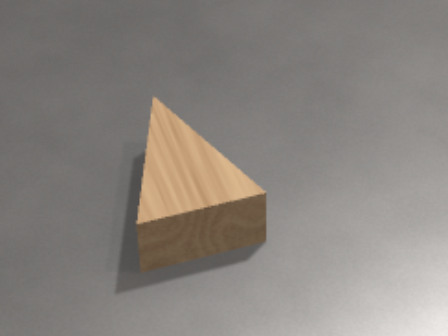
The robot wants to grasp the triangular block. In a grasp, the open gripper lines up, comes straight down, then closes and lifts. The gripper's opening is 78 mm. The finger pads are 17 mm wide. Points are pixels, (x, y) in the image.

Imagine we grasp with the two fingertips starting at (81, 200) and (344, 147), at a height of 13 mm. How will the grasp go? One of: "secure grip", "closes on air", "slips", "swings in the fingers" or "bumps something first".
secure grip
